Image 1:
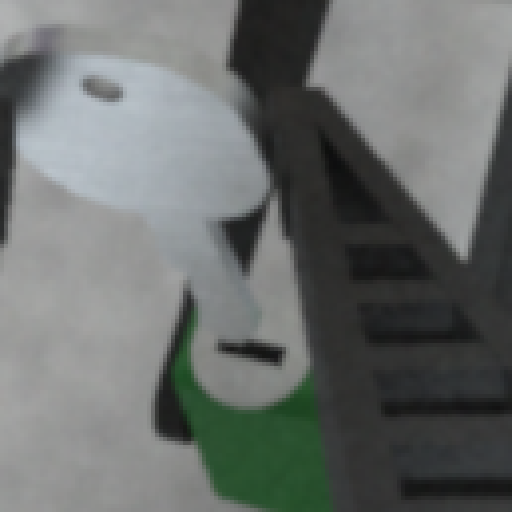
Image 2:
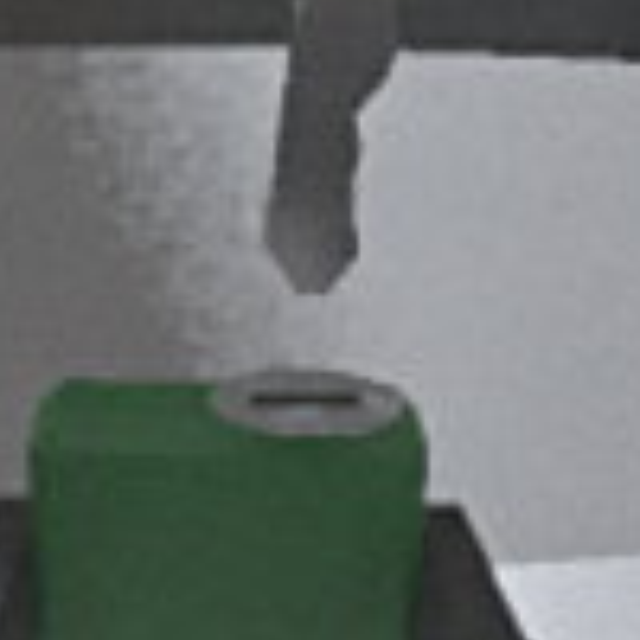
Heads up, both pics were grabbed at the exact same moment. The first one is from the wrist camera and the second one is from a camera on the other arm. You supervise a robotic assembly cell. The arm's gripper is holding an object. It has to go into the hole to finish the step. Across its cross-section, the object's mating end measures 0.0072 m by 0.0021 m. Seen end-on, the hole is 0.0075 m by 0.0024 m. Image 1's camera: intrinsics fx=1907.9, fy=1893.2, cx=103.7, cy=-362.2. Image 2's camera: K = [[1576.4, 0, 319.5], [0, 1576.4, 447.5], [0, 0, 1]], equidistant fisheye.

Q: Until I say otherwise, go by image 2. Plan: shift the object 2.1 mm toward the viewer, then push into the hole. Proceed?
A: No. Tilt the object's rear end 6° to the left, pivoting on its leading end. Roll it 3° clockwise, as seen from its rear end. Then make that move, and guide it straight in.
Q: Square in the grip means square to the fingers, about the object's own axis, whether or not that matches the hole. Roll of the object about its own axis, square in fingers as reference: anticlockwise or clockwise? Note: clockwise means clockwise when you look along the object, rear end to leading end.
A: Clockwise
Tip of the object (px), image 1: (234, 333)
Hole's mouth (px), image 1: (250, 349)
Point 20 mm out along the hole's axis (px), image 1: (221, 252)
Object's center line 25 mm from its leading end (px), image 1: (169, 201)
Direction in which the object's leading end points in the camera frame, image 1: [0.29, 0.74, 0.61]
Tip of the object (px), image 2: (309, 290)
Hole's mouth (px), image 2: (305, 400)
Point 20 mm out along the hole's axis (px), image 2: (317, 109)
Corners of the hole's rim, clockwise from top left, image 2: (250, 393), (359, 395), (361, 407), (251, 405)
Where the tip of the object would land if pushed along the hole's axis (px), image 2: (306, 390)
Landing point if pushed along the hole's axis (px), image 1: (244, 366)
